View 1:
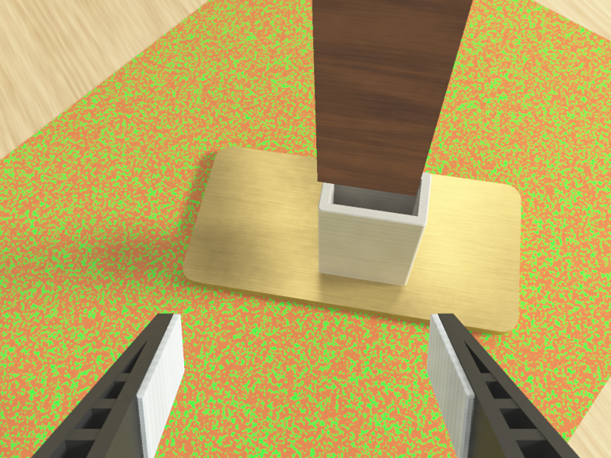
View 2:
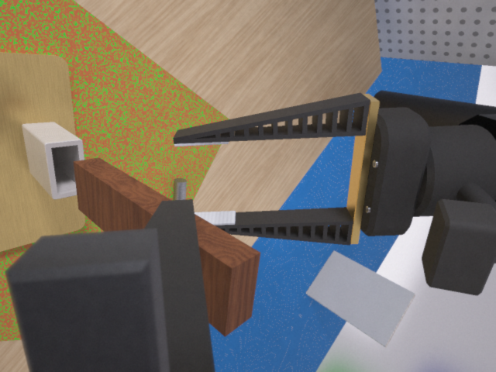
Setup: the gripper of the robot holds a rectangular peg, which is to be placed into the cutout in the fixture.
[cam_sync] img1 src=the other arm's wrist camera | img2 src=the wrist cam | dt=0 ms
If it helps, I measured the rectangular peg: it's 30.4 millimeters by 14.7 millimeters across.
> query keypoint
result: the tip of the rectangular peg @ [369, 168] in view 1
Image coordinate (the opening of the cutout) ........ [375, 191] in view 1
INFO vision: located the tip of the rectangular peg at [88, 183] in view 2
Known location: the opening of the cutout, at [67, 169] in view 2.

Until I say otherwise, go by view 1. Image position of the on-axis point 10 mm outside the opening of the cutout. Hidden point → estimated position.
[377, 175]
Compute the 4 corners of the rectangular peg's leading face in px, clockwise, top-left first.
[325, 141], [421, 155], [415, 196], [317, 181]
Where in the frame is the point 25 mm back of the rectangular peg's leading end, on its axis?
[375, 122]
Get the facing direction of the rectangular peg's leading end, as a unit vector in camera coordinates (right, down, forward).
[0.03, 0.41, 0.91]
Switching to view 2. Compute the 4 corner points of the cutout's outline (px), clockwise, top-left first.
[51, 147], [77, 144], [82, 189], [57, 194]
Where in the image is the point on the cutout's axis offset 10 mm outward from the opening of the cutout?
[73, 174]
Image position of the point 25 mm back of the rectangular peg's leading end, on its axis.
[108, 197]
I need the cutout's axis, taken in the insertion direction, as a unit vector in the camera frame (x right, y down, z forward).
[-0.69, -0.34, 0.64]
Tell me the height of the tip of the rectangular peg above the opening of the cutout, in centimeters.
2.1
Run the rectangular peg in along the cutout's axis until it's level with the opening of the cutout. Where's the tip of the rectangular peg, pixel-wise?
[76, 172]
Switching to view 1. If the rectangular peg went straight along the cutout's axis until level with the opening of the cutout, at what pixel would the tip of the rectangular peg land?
[365, 201]
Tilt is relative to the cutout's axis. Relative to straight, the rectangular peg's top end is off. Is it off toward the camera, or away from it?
toward
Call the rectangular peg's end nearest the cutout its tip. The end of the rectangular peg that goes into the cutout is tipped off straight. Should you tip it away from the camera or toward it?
toward
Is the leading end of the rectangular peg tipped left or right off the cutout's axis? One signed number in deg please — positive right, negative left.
0
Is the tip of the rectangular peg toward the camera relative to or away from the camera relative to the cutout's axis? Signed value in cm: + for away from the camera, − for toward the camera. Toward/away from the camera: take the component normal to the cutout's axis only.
-0.5
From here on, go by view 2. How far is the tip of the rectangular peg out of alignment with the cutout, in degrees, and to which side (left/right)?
3 degrees, left
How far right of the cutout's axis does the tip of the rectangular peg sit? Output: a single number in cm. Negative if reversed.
0.4
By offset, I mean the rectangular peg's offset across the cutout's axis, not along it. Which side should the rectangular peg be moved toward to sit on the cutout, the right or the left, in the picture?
left
